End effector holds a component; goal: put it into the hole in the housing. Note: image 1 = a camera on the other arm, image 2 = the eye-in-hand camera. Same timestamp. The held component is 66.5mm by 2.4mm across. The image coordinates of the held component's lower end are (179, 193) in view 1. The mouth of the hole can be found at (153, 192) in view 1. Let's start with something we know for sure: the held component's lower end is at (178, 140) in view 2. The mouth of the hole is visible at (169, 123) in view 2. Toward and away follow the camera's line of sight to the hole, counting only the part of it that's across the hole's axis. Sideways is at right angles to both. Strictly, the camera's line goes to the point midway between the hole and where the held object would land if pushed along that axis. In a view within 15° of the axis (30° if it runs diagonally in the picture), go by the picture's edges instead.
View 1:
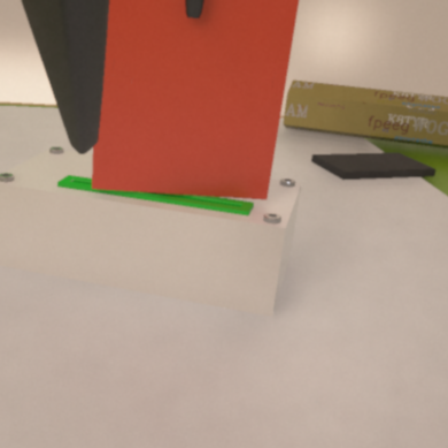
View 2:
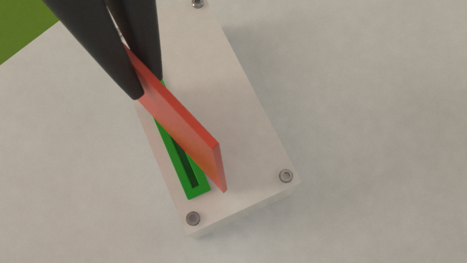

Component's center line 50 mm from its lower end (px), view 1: (192, 55)
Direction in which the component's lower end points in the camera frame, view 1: [-0.08, 0.88, 0.47]
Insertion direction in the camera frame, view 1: [-0.06, 0.90, 0.44]
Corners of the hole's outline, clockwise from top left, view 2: (141, 68), (147, 66), (199, 184), (192, 187)
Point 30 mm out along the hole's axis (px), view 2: (157, 98)
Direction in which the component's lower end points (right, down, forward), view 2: [0.01, 0.28, 0.96]
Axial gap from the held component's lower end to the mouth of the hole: 0.8 mm
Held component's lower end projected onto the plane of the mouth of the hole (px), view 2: (178, 141)
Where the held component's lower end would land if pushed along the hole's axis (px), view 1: (179, 195)
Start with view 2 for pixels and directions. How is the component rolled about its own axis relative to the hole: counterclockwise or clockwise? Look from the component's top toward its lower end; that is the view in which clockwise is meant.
Counterclockwise
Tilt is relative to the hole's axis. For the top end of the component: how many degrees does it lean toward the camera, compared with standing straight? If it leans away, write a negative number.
+2°
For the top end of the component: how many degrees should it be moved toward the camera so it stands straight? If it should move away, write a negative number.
-2°
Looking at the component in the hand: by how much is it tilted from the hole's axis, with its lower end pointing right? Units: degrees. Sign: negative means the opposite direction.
2
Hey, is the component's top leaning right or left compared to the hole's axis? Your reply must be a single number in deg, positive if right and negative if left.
-2
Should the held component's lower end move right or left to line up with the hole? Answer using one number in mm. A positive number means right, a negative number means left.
-0.7
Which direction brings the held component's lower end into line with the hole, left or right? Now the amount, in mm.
Left, 0.7 mm
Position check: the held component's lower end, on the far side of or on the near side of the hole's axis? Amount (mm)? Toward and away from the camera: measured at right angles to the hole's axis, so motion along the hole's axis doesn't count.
Near side, 10.0 mm
